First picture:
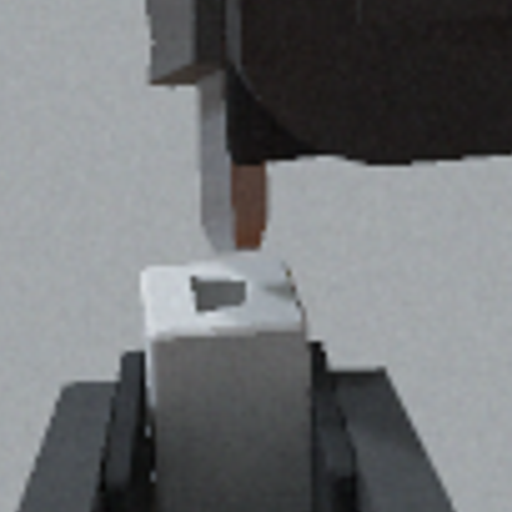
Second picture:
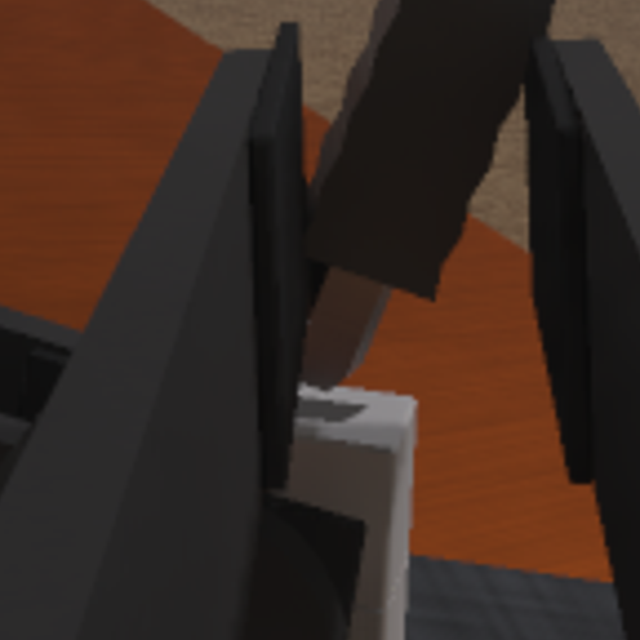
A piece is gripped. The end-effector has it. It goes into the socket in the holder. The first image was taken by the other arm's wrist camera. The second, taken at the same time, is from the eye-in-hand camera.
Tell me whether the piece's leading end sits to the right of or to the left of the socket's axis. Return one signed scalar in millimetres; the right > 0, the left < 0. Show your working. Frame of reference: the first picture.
Tip at (238, 250), socket at (220, 293)
Gap along the axis ≈ 3.0 mm
Pushed straight in, it lands at (240, 292)
Its miss has a component of 19.6 px to the right
Scale that way ≈ 14.55 px/mm
Offset = 19.6 / 14.55 = 1.3 mm
Answer: 1.3
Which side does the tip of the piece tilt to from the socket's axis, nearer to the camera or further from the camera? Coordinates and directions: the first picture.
nearer
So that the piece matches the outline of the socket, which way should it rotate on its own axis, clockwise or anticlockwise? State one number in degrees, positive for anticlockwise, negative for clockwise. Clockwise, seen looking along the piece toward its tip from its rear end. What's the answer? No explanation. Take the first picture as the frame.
-14
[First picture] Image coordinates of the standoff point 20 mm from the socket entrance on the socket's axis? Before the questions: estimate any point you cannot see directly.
(207, 7)
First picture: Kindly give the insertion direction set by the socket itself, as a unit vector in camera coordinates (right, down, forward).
[0.05, 0.99, 0.15]
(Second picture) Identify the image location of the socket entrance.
(314, 408)
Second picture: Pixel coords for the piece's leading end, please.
(311, 380)
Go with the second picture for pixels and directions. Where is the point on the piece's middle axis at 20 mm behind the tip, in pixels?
(399, 165)
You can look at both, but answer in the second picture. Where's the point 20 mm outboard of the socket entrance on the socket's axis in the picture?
(326, 171)
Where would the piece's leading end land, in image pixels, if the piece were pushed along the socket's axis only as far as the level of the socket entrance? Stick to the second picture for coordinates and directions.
(309, 415)
